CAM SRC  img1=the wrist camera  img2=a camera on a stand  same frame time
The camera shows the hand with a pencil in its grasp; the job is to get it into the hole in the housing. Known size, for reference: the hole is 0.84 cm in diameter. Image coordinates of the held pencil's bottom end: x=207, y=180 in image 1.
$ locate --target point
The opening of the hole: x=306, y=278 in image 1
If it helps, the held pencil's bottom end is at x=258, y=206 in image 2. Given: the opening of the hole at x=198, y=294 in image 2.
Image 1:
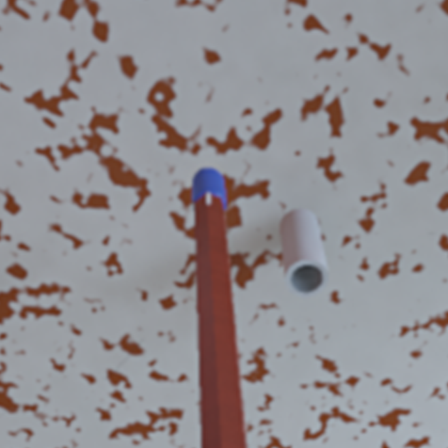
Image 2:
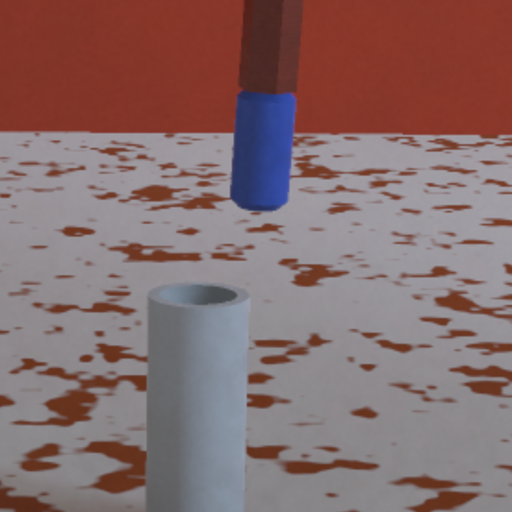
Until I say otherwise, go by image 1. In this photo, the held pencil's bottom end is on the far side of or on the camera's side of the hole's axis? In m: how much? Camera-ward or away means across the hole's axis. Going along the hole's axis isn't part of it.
0.0291 m to the camera's side

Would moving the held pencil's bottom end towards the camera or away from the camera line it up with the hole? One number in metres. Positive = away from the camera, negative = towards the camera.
0.0291

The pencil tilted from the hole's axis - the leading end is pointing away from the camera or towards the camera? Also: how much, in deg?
1° away

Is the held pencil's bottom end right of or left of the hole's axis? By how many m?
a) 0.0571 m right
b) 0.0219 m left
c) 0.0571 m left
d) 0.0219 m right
b

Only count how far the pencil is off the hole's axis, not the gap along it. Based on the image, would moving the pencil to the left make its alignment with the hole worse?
Yes
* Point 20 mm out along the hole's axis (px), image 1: x=313, y=324
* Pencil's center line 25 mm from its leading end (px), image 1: x=211, y=230
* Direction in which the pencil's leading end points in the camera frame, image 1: [-0.07, -0.62, 0.78]
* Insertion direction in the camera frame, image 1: [-0.03, -0.65, 0.76]
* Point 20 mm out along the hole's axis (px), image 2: x=201, y=110
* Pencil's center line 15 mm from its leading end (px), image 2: x=267, y=85
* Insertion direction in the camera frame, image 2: [-0.01, 0.94, 0.33]
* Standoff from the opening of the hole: 0.0019 m
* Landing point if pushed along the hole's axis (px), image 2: x=257, y=221
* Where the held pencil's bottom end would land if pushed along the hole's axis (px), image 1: x=207, y=176

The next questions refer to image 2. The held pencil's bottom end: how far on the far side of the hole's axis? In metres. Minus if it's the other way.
0.0358

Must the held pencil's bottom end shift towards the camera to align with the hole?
Yes

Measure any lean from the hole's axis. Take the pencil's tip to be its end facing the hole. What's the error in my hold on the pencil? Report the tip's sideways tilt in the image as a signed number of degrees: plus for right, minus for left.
-3°

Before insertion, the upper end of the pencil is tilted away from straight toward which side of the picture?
Right

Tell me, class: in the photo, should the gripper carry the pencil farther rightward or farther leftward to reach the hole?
It should carry it farther leftward.
